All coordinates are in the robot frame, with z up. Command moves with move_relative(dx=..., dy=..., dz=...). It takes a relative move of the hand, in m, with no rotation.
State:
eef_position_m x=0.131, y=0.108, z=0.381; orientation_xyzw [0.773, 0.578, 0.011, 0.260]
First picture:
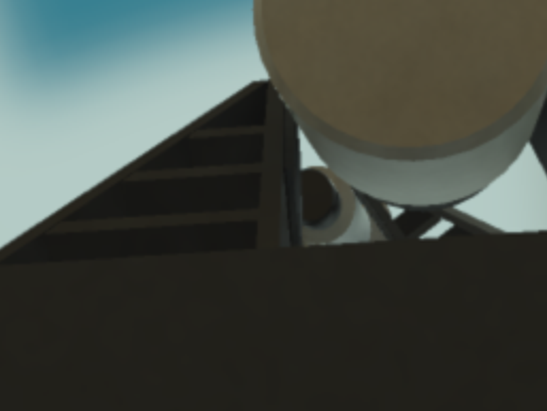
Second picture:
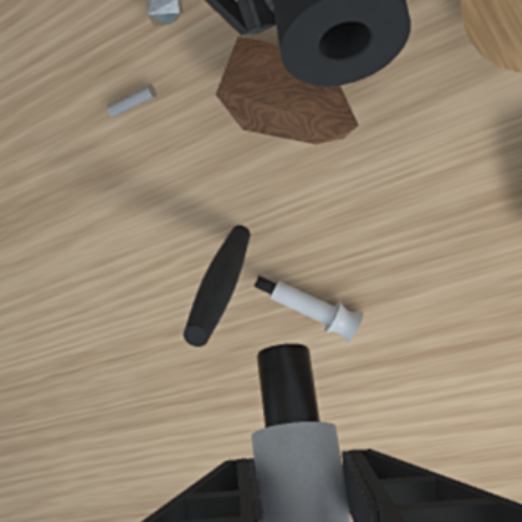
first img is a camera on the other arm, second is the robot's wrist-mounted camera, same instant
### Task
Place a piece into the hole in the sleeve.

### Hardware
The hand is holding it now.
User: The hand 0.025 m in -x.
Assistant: move_relative(dx=-0.025, dy=0.000, dz=0.000)
